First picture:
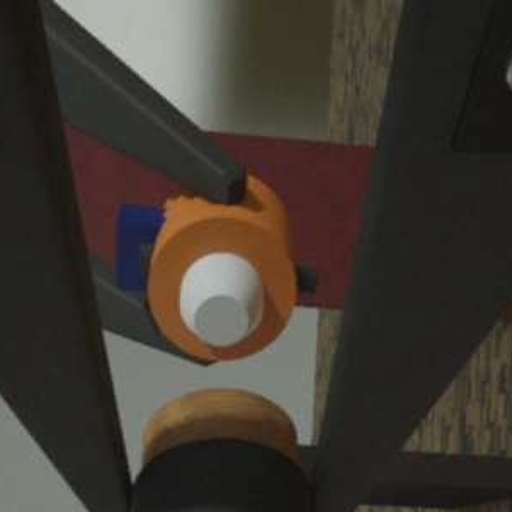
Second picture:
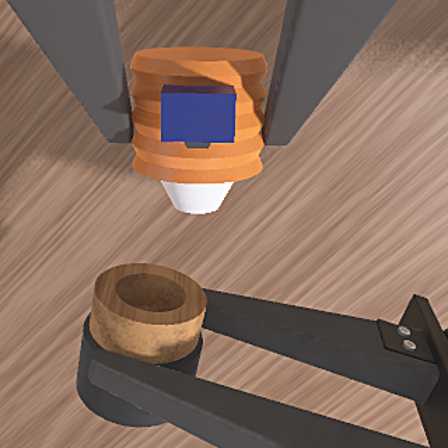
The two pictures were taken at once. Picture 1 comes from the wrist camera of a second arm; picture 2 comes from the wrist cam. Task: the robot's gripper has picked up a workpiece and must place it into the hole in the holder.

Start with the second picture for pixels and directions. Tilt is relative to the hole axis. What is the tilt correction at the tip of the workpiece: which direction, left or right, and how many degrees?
Left, 9.7°

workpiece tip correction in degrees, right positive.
-9.7

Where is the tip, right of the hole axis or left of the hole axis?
Right

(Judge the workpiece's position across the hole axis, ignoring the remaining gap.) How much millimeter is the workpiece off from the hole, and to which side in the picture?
8 mm to the right

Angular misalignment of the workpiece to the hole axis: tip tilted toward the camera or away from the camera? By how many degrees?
Toward, 2.3°

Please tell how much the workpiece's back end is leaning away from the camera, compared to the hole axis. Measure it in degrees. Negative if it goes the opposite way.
+2.3
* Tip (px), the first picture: (221,321)
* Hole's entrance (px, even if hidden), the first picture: (220,446)
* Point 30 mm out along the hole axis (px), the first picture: (218,342)
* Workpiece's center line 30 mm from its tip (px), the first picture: (223,254)
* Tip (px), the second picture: (196,205)
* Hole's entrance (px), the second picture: (151,291)
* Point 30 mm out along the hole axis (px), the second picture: (169,191)
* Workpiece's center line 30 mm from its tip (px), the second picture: (198,87)
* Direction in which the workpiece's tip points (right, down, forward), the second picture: [-0.02, 0.94, 0.35]
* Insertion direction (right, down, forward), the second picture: [-0.18, 0.90, 0.39]
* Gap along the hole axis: 28 mm
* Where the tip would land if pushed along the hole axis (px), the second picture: (178,296)
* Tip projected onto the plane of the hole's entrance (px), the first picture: (222,419)
